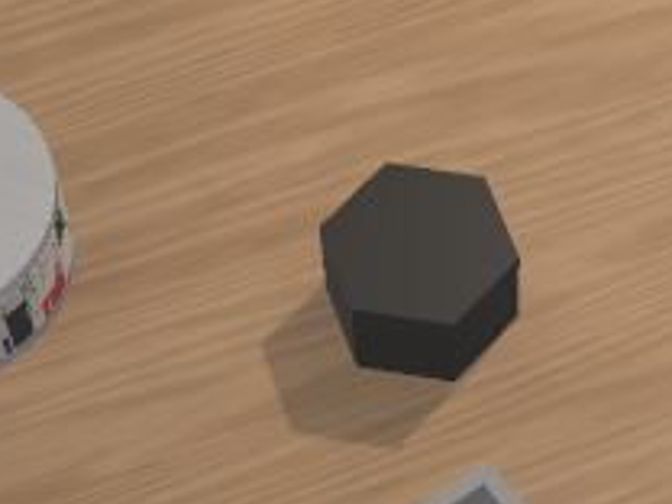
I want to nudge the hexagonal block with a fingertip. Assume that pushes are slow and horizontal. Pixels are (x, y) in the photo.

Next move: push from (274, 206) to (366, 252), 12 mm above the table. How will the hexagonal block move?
It slides along with almost no turn.
